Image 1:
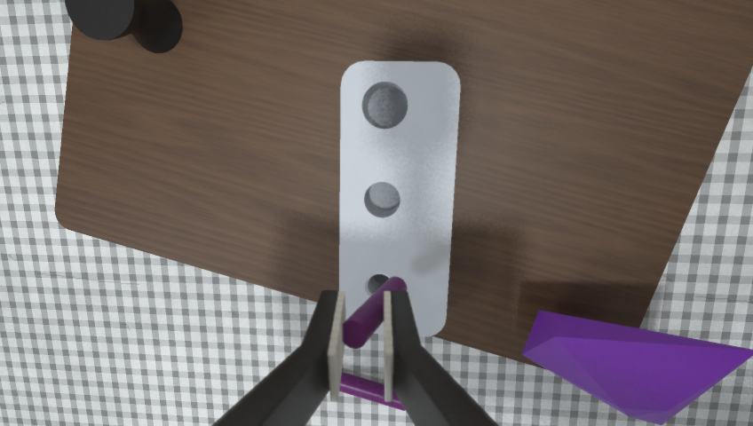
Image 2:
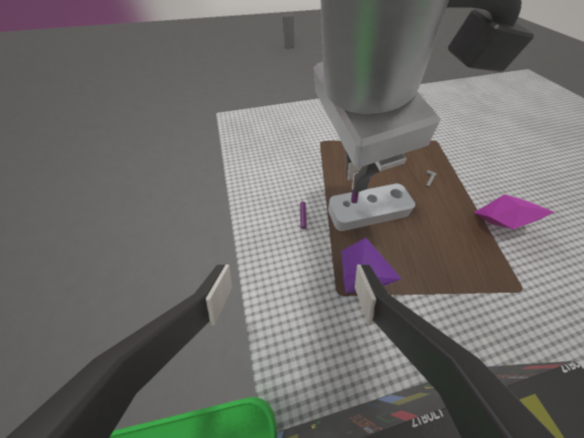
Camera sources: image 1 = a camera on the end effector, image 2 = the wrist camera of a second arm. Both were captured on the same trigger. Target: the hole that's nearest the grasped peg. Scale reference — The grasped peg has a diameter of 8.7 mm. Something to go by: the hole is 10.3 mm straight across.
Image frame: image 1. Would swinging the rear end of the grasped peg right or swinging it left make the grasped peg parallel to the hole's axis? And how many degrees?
13.8° right
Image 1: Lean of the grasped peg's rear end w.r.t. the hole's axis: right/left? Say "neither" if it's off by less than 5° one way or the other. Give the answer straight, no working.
left
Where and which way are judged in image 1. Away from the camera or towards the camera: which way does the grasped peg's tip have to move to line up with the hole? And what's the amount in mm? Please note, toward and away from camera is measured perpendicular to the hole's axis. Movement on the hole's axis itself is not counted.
5.9 mm away
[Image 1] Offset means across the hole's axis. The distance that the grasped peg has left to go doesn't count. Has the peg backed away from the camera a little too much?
No
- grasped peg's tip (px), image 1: (396, 287)
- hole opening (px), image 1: (379, 286)
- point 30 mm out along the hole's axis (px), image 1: (370, 318)
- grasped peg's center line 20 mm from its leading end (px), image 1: (378, 307)
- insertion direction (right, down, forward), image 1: [0.10, -0.19, 0.98]
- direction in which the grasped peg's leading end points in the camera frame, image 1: [0.34, -0.17, 0.93]
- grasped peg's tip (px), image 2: (354, 201)
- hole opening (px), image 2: (347, 203)
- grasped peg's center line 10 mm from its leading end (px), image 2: (355, 195)
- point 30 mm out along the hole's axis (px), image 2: (351, 187)
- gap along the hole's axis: 11.6 mm
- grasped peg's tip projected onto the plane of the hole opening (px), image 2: (352, 207)
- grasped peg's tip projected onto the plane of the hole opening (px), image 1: (397, 277)
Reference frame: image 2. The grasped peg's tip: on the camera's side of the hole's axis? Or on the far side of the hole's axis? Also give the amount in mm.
3.6 mm to the camera's side
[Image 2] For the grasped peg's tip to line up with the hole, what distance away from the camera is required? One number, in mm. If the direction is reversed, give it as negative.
3.6
